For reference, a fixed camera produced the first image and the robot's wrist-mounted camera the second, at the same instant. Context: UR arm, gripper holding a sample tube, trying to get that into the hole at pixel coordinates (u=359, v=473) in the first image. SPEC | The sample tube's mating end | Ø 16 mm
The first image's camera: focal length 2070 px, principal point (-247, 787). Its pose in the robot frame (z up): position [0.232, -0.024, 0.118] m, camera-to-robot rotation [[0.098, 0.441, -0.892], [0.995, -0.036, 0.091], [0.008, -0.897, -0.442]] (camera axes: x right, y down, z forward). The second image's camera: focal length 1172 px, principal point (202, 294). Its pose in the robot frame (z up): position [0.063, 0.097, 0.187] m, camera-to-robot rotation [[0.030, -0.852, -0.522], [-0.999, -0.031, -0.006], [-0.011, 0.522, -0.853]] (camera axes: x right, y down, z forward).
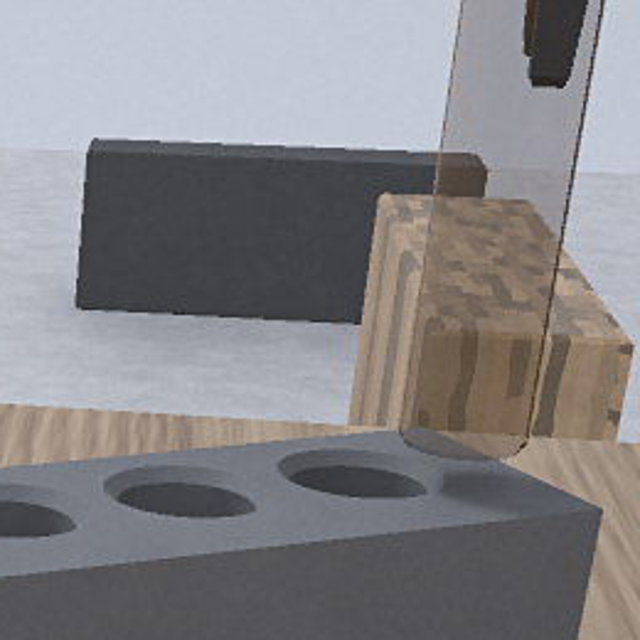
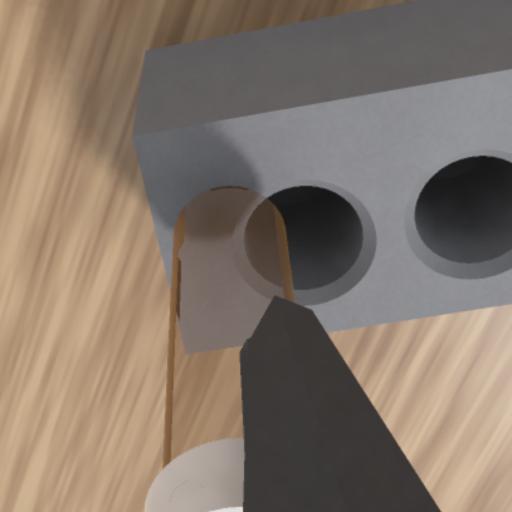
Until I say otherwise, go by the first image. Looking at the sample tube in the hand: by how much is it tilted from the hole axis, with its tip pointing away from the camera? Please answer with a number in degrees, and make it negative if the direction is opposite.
1.0

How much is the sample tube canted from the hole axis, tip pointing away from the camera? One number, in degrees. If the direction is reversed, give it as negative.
1.0

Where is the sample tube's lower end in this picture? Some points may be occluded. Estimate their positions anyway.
(461, 443)

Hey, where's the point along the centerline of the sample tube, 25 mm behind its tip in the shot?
(492, 247)

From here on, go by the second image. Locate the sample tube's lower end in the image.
(229, 233)

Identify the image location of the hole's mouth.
(304, 244)

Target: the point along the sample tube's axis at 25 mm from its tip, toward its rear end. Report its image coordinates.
(233, 327)

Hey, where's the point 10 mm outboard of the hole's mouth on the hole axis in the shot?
(308, 279)

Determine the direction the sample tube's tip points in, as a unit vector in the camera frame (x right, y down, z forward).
[0.00, -0.51, 0.86]

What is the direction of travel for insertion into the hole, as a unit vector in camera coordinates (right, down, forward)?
[0.01, -0.52, 0.85]

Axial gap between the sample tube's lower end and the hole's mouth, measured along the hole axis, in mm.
5.1 mm

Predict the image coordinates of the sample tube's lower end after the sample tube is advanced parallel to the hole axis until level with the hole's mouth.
(229, 217)

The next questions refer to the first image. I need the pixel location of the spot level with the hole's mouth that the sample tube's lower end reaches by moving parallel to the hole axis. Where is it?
(455, 481)
